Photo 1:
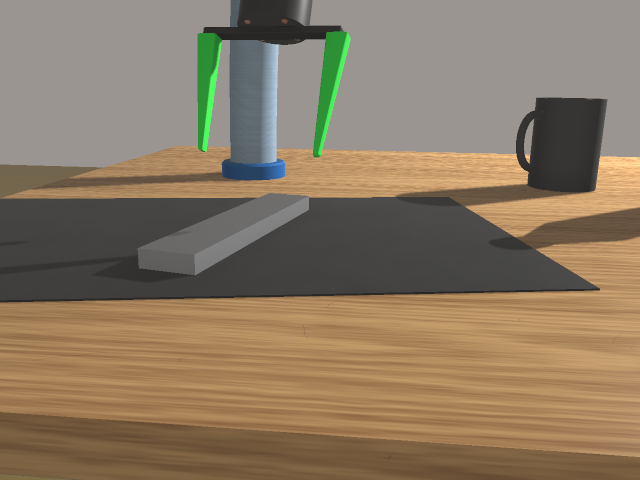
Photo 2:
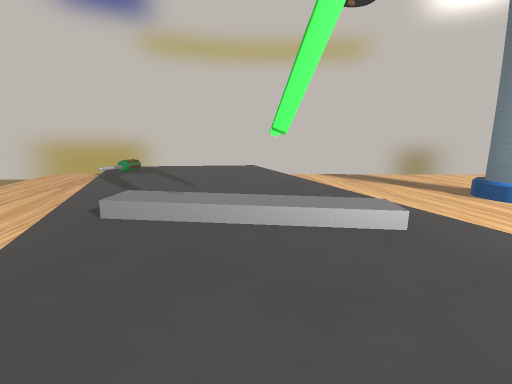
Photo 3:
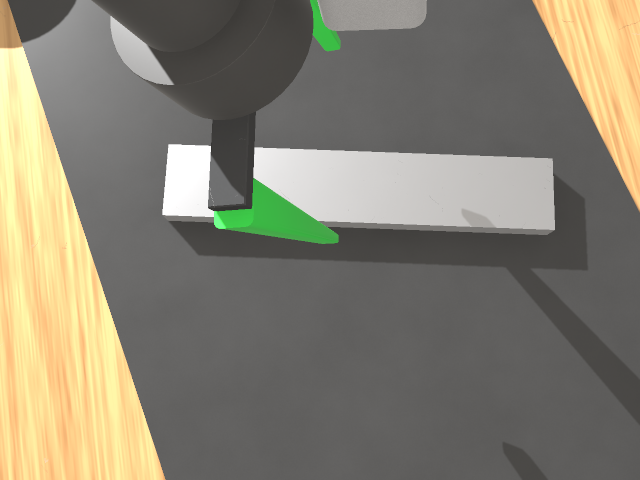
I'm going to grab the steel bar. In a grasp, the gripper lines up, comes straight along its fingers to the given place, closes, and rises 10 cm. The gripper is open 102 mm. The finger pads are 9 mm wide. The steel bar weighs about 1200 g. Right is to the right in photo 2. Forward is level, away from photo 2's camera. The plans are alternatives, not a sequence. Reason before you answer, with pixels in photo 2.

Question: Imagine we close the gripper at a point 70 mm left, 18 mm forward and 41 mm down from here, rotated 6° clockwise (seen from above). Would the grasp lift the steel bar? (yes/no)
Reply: Open fingertips: [162, 192] and [207, 174]
Their height above the table: 27 mm
Way in: clear.
Between the pads: nothing. They close 12 mm short of it.
Answer: no

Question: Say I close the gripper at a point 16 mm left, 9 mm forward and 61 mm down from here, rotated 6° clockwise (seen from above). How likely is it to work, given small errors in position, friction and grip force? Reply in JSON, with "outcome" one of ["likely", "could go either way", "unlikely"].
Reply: Open fingertips: [241, 227] and [259, 197]
Their height above the table: 7 mm
Way in: clear.
The fingers overlap it by 10 mm from their tips.
Width at the pads: 44 mm
Once gripped, the pads press on it about 5° from head-on.
Weight: about 1200 g
Center of mass: [251, 207]
The pads can hold that.
Answer: {"outcome": "likely"}

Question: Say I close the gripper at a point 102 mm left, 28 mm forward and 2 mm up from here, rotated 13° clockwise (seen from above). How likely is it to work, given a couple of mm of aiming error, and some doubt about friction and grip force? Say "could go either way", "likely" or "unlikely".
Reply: Open fingertips: [109, 127] and [184, 131]
Their height above the table: 69 mm
Way in: clear.
Between the pads: nothing. They close 57 mm short of it.
Answer: unlikely

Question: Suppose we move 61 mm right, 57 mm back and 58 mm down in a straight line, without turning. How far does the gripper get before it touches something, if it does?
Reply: Path of the gripper's tip: [275, 134] to [380, 233]
Height above the table: 68 mm to 10 mm
After 91 mm, a finger hits the steel bar at [347, 203].
Answer: About 91 mm

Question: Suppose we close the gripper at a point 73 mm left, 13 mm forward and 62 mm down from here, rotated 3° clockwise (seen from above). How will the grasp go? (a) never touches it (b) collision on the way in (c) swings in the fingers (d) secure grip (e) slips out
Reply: Open fingertips: [158, 225] and [202, 195]
Their height above the table: 6 mm
Way in: clear.
The fingers overlap it by 11 mm from their tips.
Width at the pads: 44 mm
Once gripped, the pads press on it head-on.
Weight: about 1200 g
Center of mass: [251, 207]
That's more twist than the pads can resist.
Answer: c

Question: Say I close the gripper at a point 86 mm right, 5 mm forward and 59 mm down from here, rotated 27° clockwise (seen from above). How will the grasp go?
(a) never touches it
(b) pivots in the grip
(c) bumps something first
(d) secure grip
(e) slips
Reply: Open fingertips: [368, 226] and [383, 199]
Their height above the table: 9 mm
Way in: clear.
The fingers overlap it by 8 mm from their tips.
Width at the pads: 52 mm
Once gripped, the pads press on it about 15° from head-on.
Weight: about 1200 g
Center of mass: [251, 207]
That's more twist than the pads can resist.
Answer: b
